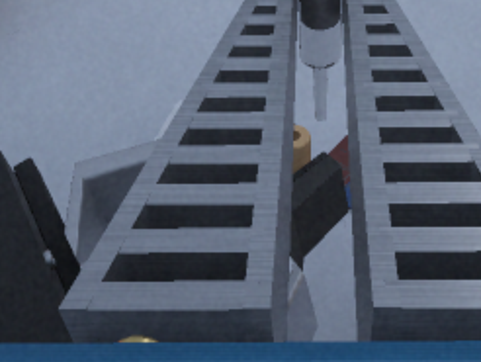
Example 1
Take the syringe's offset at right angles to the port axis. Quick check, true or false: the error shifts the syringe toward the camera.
True

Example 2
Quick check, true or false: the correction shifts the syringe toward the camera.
False

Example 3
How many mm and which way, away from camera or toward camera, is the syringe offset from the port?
4.8 mm toward the camera.

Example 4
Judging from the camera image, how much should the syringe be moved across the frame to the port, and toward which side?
7.6 mm toward the left

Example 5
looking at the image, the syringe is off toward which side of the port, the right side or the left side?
the right side

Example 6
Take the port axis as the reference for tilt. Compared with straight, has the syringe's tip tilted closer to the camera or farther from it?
Farther from the camera.

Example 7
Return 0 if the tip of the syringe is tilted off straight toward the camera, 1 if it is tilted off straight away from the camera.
1

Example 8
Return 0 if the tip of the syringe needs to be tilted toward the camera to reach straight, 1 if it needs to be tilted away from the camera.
0
